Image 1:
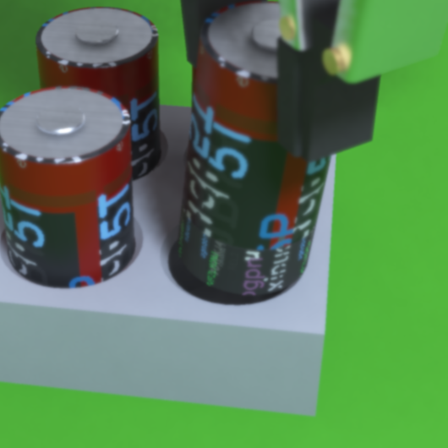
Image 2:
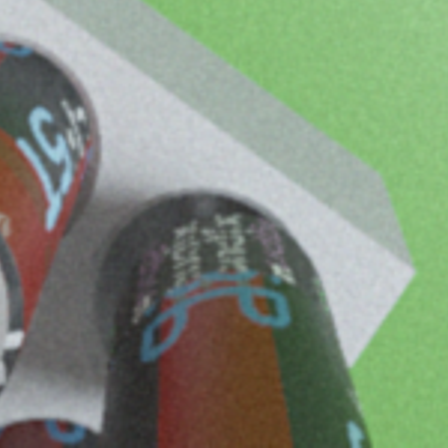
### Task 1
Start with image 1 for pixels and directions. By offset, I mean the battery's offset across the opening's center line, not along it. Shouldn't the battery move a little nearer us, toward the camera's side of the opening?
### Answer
No
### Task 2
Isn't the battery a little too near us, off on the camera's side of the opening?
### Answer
Yes
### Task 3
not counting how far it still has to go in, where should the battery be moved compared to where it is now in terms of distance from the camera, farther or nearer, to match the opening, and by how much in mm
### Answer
farther, 3.1 mm
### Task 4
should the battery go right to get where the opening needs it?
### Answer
no
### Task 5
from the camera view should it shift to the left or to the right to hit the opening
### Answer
to the left
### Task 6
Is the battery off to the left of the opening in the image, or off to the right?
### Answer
It's off to the right.
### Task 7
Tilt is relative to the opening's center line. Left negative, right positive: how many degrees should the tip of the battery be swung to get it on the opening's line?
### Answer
5.1°
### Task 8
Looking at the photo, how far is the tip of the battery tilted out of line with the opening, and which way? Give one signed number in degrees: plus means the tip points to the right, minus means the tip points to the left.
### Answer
-5.1°
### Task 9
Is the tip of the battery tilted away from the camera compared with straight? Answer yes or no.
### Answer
yes
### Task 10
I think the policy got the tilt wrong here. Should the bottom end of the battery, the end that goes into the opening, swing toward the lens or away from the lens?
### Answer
toward
